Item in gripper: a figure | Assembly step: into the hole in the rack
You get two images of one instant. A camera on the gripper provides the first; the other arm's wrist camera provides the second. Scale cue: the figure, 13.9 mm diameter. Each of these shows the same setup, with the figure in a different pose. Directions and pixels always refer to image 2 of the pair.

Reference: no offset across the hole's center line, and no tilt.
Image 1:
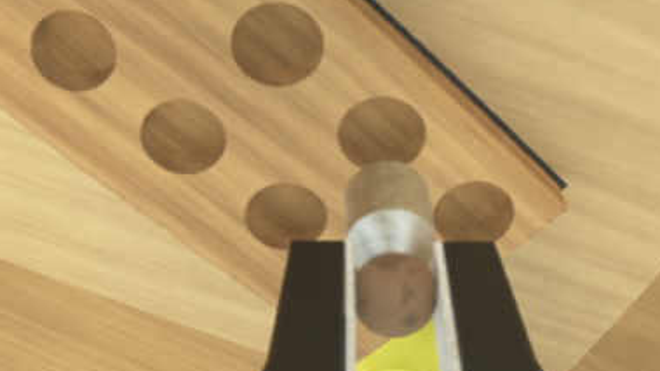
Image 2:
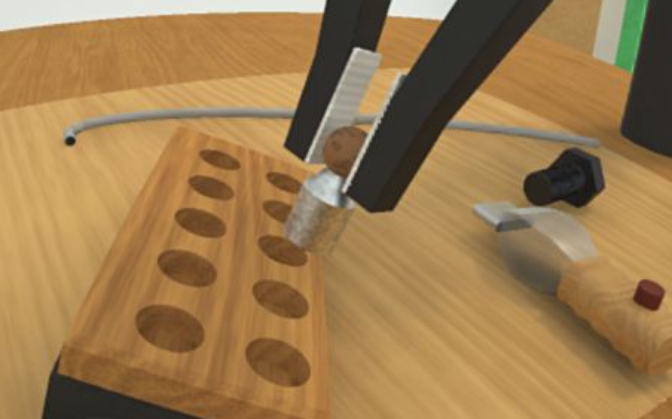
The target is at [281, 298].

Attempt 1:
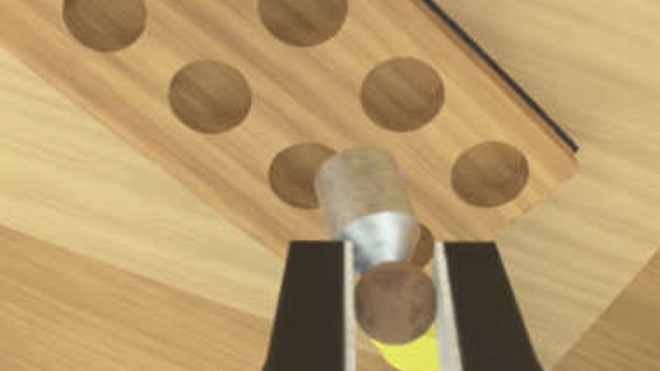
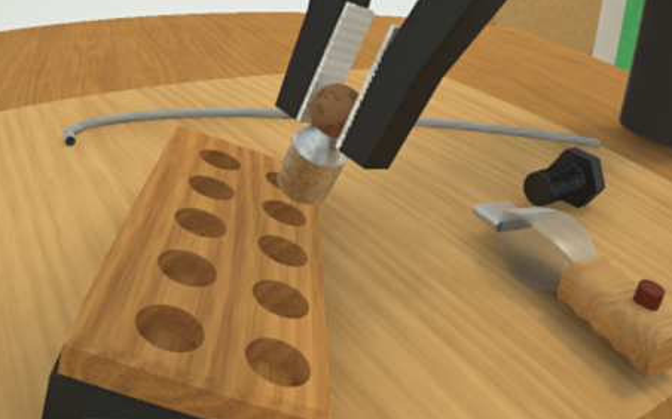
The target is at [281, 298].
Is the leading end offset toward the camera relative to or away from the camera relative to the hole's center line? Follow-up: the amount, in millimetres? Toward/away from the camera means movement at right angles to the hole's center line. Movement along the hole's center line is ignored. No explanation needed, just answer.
6 mm away
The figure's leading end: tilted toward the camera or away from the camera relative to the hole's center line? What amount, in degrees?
20° away

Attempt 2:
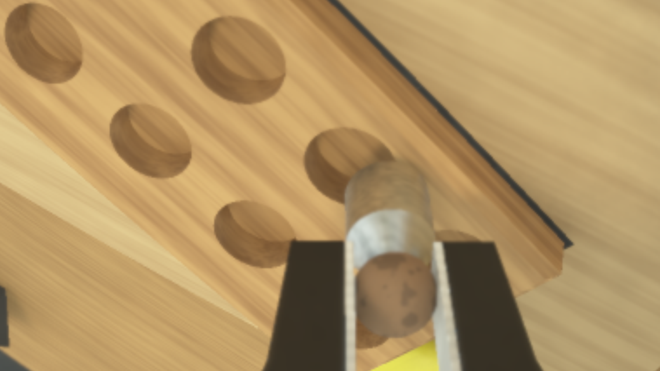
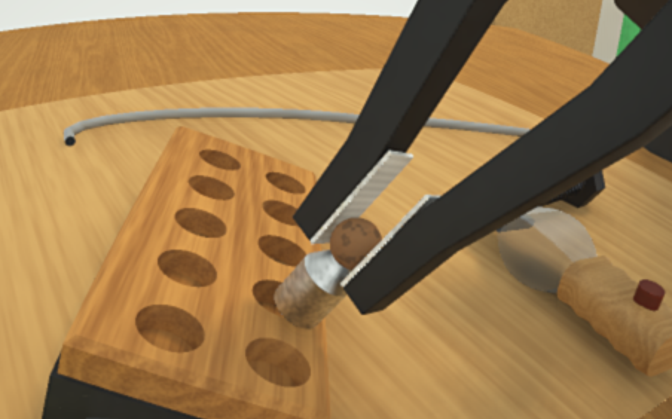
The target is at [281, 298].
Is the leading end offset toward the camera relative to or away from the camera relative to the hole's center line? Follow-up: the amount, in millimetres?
6 mm toward
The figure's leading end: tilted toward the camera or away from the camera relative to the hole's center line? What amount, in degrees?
4° away

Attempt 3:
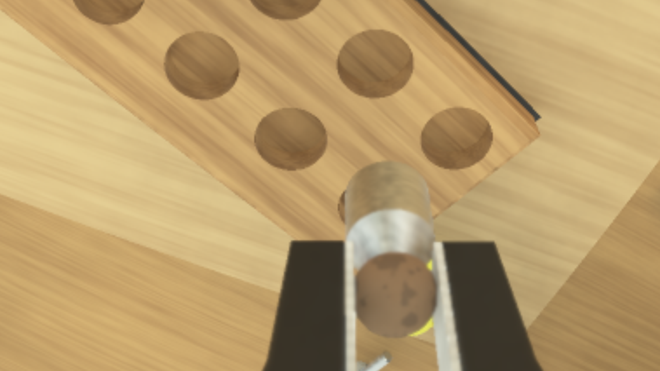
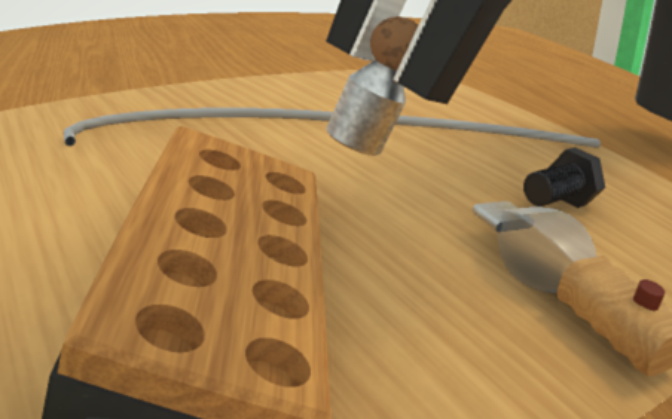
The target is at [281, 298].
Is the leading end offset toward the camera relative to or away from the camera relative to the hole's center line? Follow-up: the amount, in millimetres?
1 mm toward
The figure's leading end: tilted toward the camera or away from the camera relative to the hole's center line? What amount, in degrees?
0°

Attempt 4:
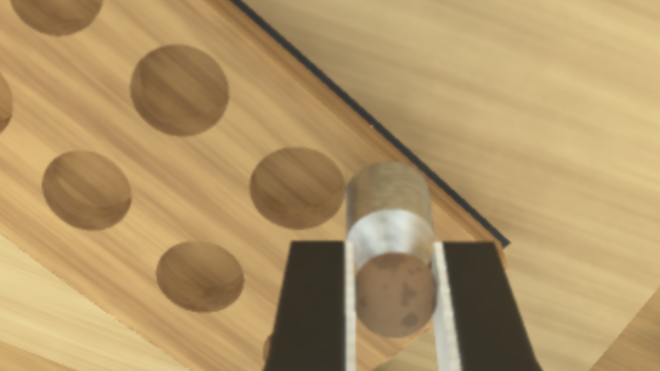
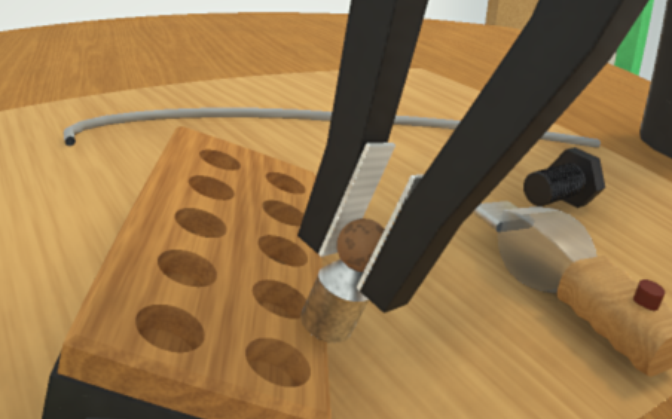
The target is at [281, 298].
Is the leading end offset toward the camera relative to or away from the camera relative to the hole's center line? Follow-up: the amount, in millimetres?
7 mm toward
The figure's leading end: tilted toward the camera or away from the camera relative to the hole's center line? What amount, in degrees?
3° away

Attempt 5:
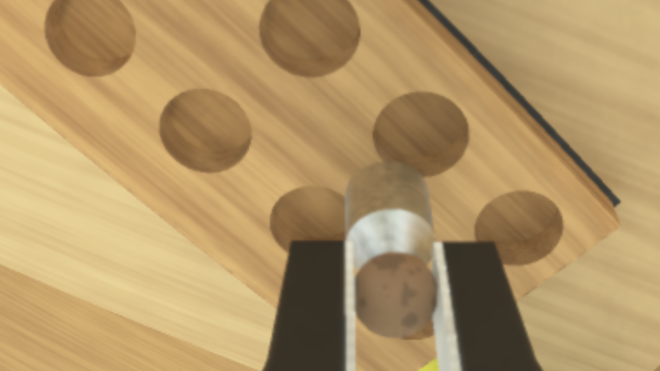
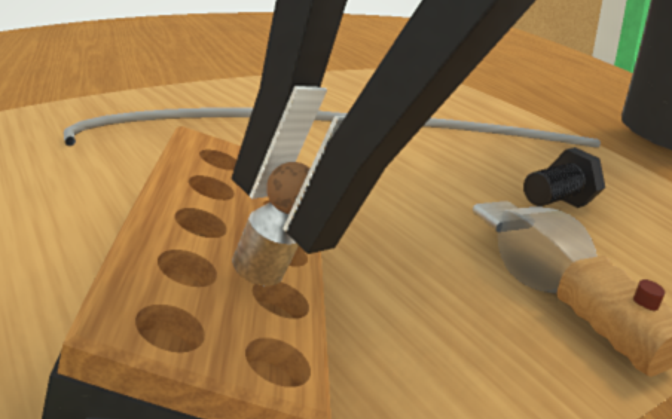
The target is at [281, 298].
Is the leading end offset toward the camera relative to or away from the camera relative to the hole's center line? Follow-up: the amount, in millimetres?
3 mm toward
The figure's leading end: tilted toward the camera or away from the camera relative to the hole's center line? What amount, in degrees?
5° away
